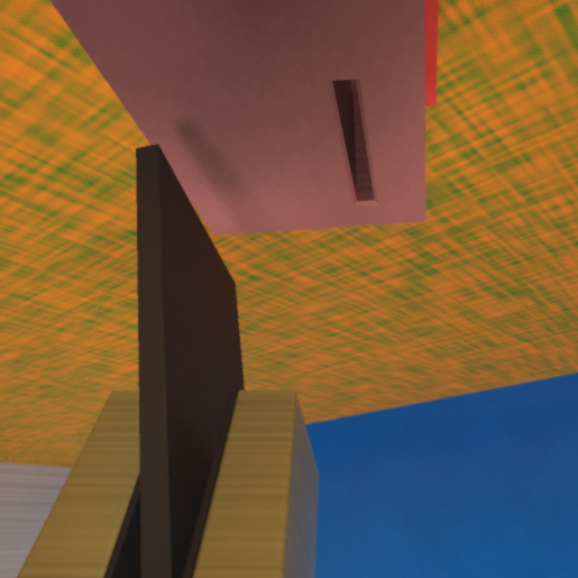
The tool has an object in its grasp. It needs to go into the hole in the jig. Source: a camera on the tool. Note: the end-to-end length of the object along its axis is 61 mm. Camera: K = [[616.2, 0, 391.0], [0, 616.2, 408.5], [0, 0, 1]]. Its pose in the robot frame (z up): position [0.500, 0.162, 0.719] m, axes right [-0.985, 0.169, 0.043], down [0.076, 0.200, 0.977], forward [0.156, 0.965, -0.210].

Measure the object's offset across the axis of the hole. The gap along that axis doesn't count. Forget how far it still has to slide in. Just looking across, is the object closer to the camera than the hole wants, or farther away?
closer
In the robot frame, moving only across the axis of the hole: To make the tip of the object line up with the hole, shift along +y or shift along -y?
+y
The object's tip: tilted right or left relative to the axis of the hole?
Left
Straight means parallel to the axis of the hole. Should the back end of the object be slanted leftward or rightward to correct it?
It should be slanted leftward.
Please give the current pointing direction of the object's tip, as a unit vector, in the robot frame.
[0.16, 0.17, -0.97]
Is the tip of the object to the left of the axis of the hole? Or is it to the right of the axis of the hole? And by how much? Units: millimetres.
26.5 mm left
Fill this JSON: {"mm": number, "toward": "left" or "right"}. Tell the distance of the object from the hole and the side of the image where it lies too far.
{"mm": 26.5, "toward": "left"}
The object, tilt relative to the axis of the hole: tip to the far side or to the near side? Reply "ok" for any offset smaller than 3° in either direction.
Far side
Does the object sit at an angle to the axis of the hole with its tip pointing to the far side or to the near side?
Far side
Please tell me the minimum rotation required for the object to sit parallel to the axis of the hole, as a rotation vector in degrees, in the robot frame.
[-10, 9, 0]
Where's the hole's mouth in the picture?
[356, 152]
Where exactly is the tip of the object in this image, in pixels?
[193, 225]
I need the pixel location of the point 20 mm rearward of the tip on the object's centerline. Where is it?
[199, 333]
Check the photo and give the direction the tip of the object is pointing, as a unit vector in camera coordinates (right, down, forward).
[-0.17, -0.90, 0.39]
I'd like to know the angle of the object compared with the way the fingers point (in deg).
19
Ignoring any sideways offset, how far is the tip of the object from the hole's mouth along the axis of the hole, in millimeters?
15.6 mm
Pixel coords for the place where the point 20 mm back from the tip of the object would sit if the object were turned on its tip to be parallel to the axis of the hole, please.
[189, 346]
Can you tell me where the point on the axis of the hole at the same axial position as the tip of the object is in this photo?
[359, 235]
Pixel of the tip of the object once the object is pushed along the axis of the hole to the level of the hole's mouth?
[195, 137]
